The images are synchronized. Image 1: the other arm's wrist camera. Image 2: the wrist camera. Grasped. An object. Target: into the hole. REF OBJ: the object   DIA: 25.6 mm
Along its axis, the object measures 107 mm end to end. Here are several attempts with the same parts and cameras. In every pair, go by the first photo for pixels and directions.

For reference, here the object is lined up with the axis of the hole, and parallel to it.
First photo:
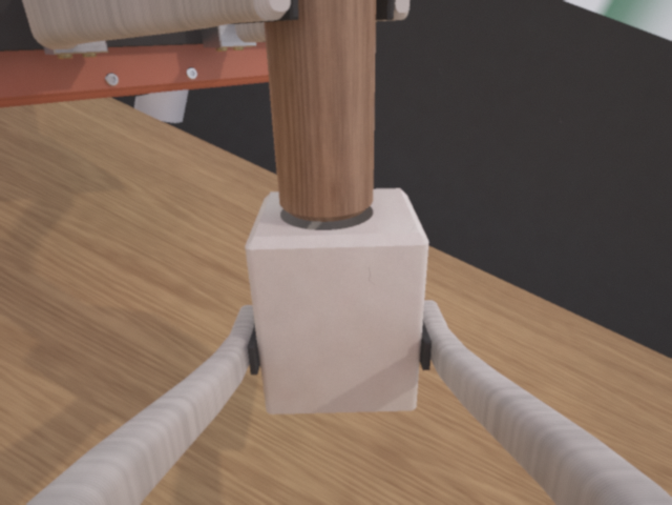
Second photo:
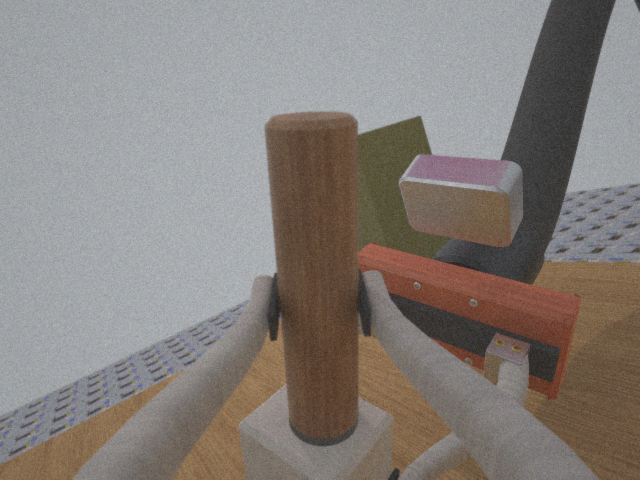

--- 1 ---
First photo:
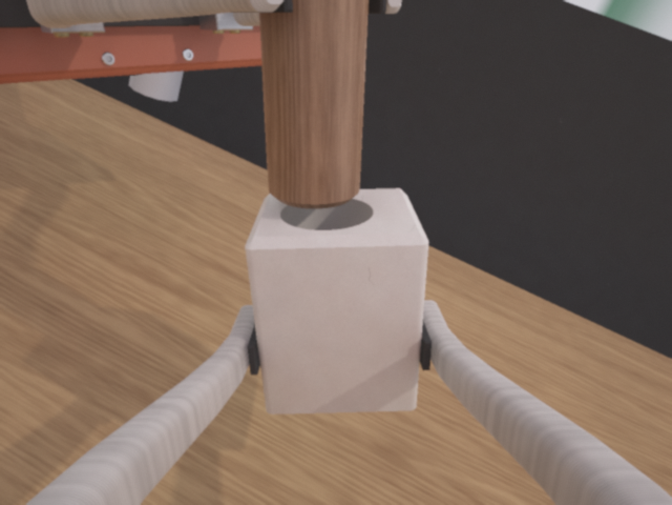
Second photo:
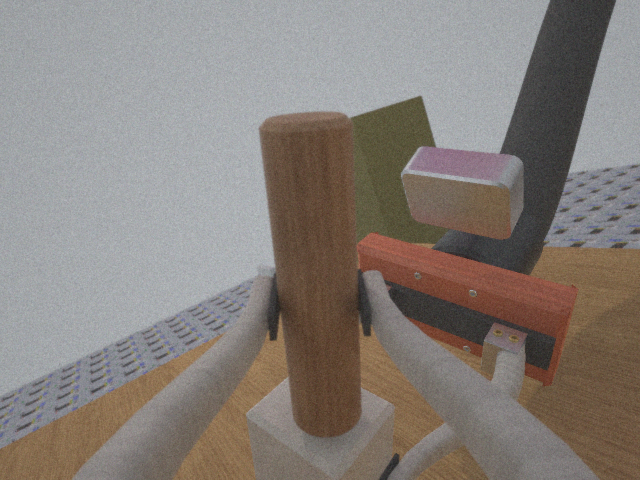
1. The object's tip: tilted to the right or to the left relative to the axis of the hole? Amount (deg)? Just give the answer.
3 deg left
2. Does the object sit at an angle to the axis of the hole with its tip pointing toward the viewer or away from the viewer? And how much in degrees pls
1 deg away
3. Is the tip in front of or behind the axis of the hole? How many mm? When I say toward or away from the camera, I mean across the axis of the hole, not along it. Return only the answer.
4.9 mm behind

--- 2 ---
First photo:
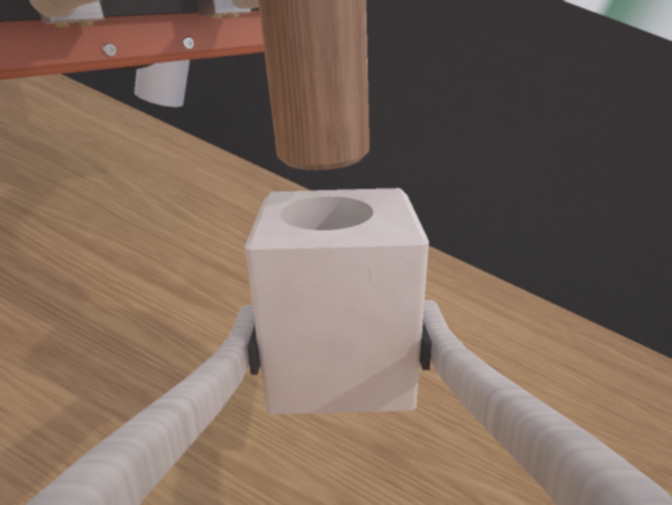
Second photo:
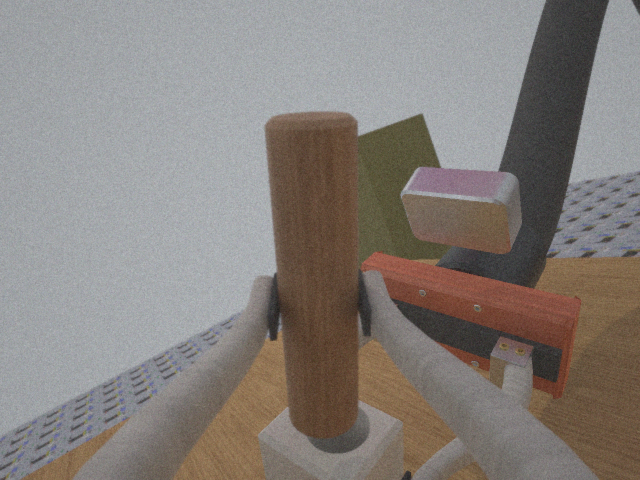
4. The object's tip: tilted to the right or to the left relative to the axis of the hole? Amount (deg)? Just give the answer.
2 deg right
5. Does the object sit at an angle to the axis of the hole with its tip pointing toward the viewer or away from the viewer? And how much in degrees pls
2 deg away
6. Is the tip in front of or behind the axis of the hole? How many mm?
7.9 mm behind

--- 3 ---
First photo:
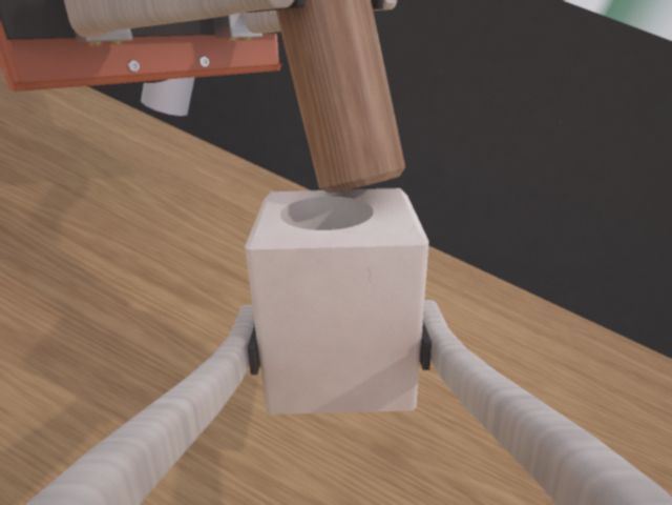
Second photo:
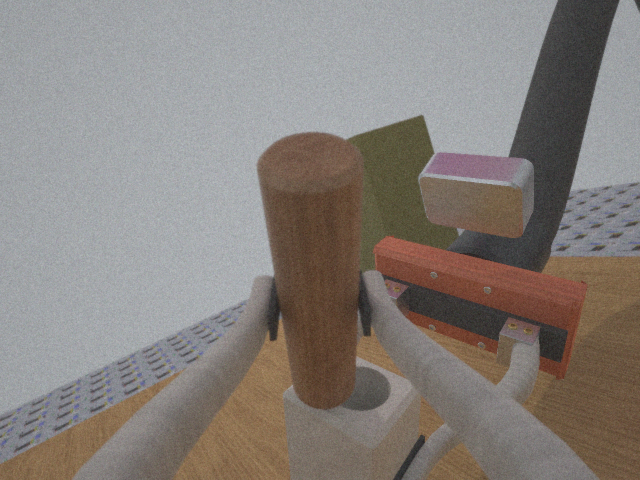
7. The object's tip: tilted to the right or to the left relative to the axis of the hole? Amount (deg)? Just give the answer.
12 deg right
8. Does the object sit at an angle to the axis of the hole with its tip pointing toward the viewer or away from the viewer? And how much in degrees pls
16 deg toward
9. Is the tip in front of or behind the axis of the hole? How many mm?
10.1 mm behind
